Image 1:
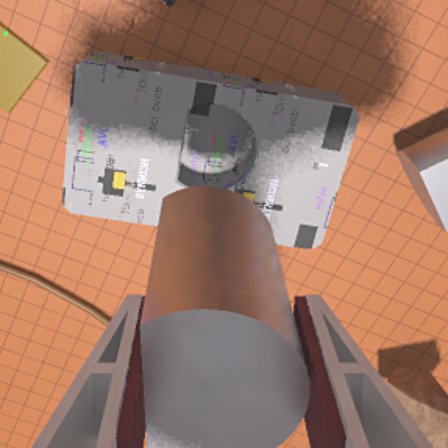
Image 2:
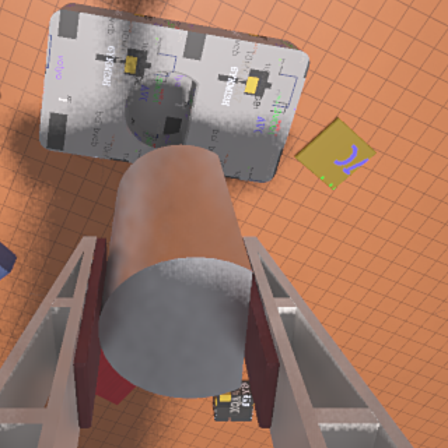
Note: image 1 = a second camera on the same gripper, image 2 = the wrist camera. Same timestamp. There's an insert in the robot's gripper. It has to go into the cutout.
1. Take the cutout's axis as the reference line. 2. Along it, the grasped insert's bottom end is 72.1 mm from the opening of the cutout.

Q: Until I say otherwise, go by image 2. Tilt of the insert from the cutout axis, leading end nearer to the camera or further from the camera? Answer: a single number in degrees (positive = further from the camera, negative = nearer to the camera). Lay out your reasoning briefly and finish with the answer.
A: Leading end at (179, 201)
30 mm back along its center line: (186, 271)
If it were straight, that would be at (186, 271)
The difference has a component of 0.0 px nearer to the camera
At about 3.22 px/mm, that's 0.0 / 3.22 = 0.0 mm
Its rear end leans asin(0.0 / 30) = 0° that way
Answer: 0

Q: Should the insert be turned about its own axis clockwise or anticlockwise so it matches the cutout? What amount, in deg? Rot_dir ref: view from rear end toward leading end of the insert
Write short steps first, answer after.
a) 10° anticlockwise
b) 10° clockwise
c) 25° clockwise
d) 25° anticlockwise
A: Across its leading end, its midline runs from (130, 201) to (229, 201)
Matched to the cutout, that would run from (130, 193) to (227, 208)
So it's rolled about 10° anticlockwise
Answer: b
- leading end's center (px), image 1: (204, 249)
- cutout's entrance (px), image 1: (210, 150)
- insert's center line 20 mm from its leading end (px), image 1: (204, 296)
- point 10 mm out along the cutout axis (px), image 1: (210, 160)
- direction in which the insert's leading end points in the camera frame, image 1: [0.00, -0.34, 0.94]
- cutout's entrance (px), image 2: (166, 112)
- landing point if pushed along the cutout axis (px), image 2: (170, 112)
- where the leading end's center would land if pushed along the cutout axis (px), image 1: (205, 151)
